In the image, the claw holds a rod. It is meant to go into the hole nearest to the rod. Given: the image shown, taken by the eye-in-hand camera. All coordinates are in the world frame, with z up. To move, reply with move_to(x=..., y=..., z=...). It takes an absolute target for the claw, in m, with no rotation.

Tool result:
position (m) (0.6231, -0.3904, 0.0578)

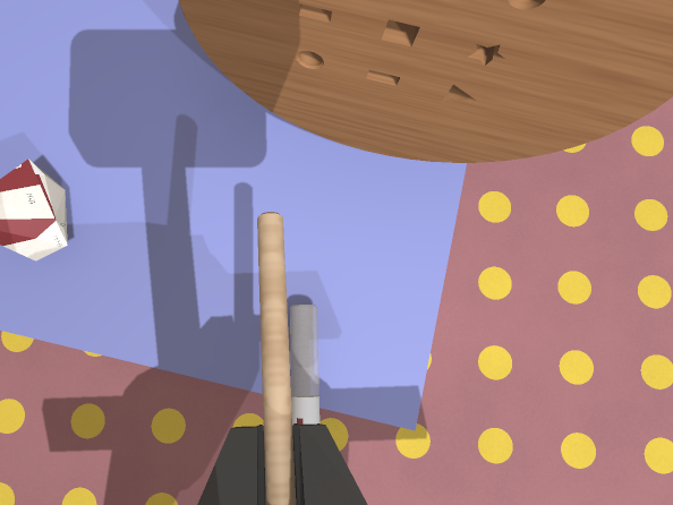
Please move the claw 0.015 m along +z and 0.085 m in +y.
move_to(x=0.6231, y=-0.3054, z=0.0728)
